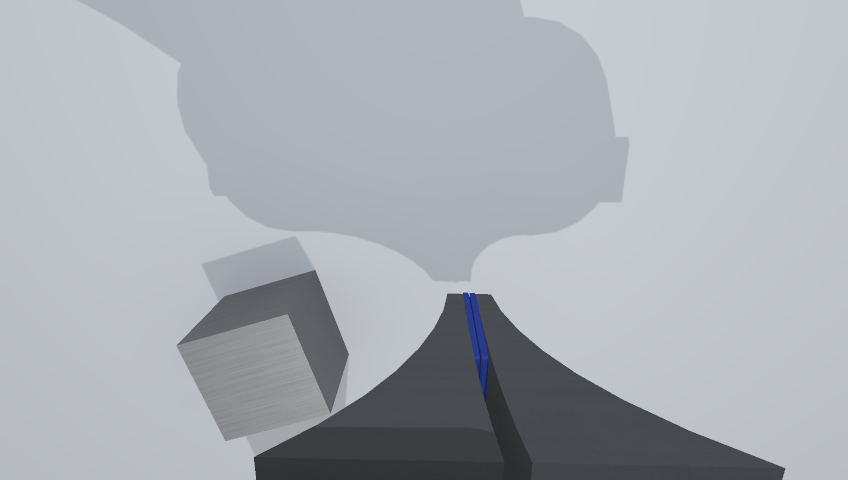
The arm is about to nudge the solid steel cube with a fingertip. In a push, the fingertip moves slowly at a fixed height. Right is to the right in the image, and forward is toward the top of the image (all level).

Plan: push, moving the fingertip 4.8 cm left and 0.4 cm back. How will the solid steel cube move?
It slides, and turns counterclockwise by about 20° (seen from above).

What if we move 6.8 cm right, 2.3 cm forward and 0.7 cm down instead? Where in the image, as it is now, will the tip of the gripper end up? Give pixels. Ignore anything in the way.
[751, 217]

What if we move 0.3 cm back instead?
[467, 328]

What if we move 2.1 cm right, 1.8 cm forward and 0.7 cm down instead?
[551, 236]
